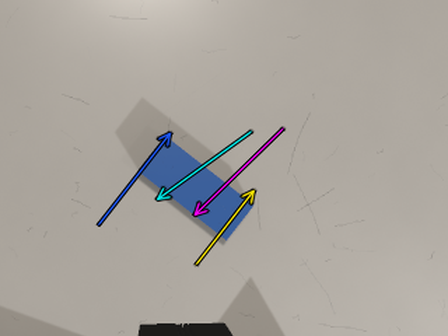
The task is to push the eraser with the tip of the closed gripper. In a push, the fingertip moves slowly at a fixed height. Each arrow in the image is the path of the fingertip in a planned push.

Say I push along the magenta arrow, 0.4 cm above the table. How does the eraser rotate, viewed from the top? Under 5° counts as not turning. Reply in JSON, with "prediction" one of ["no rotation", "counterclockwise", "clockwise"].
{"prediction": "clockwise"}
